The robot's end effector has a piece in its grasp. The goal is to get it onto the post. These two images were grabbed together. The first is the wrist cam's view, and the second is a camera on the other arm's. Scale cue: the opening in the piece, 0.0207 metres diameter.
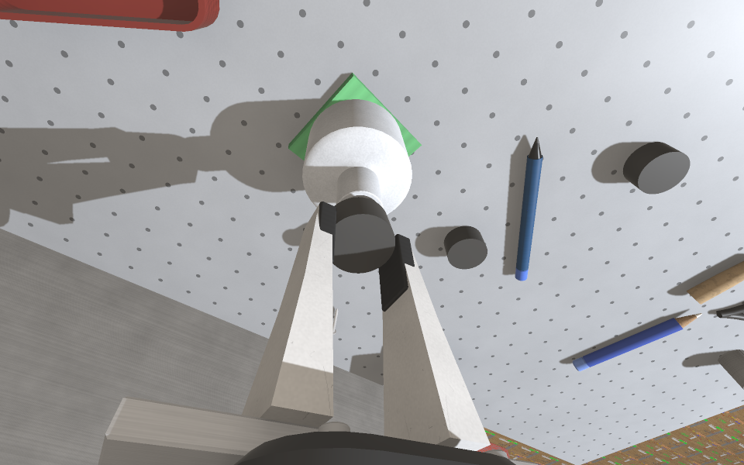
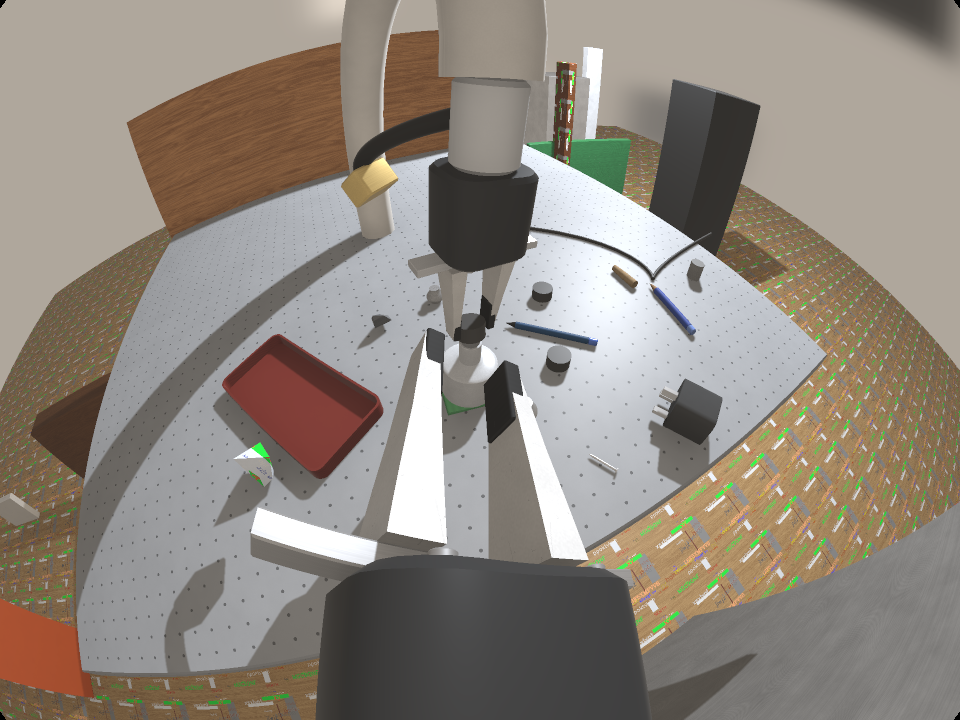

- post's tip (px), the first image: [359, 211]
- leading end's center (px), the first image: [356, 225]
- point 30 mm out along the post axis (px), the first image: [362, 263]
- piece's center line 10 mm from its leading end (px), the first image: [359, 239]
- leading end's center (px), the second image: [470, 335]
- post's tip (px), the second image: [470, 341]
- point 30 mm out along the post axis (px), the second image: [472, 314]
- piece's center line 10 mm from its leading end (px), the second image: [470, 325]
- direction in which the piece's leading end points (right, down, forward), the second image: [0.04, 0.78, 0.62]
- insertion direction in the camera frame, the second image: [-0.06, 0.69, 0.73]
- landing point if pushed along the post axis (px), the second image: [470, 342]
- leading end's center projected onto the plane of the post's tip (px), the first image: [356, 212]
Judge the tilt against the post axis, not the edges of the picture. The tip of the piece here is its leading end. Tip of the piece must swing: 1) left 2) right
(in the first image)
2
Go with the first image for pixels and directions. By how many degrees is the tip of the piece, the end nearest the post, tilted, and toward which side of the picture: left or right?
5° to the left
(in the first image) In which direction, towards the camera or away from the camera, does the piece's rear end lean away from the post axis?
towards
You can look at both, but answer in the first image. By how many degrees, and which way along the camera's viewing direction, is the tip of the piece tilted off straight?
9° away from the camera
